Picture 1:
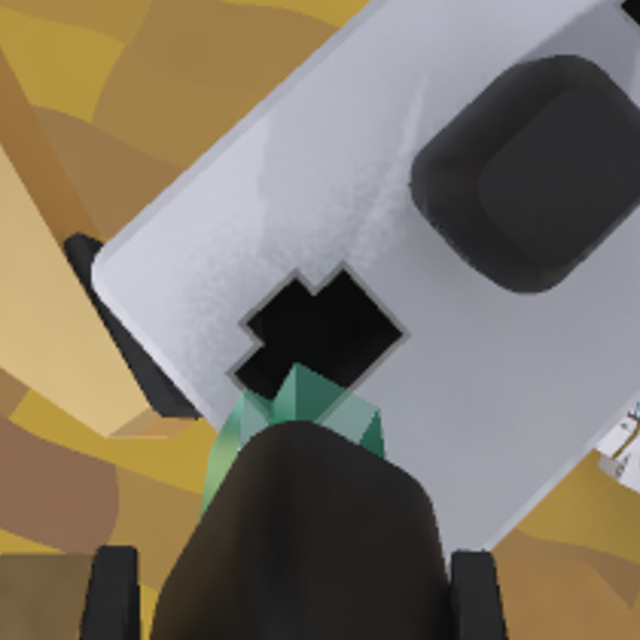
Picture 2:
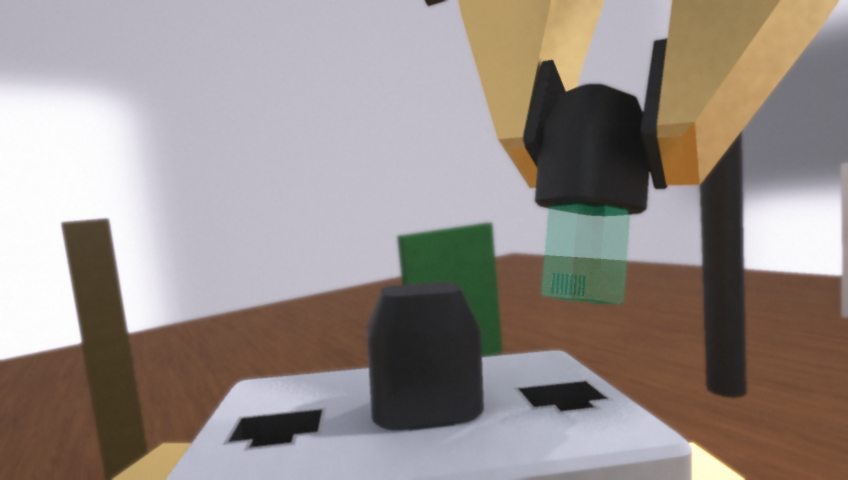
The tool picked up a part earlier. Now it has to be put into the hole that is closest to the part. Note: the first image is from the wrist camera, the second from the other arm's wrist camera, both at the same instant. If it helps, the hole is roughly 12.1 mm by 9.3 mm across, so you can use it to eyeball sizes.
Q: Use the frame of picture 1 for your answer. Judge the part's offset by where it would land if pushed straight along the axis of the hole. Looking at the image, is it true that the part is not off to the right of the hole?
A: Yes
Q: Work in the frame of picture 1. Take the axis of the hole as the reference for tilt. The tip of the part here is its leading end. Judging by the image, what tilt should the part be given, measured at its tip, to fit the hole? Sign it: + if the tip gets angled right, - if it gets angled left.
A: -2.3°
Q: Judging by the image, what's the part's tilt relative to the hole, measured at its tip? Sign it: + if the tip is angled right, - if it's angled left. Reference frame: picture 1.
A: 2.3°
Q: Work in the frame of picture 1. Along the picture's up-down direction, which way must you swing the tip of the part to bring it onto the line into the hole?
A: Downward
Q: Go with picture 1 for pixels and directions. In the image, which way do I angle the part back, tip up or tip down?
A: Tip down
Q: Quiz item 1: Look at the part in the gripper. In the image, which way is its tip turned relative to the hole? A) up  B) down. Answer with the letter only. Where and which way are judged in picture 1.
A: A
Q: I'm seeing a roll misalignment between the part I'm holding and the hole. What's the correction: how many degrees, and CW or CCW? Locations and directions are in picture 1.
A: 18.3° CW
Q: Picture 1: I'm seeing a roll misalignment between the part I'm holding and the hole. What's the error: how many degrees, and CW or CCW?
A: 18.3° CCW
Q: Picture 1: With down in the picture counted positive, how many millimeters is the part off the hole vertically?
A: 4 mm
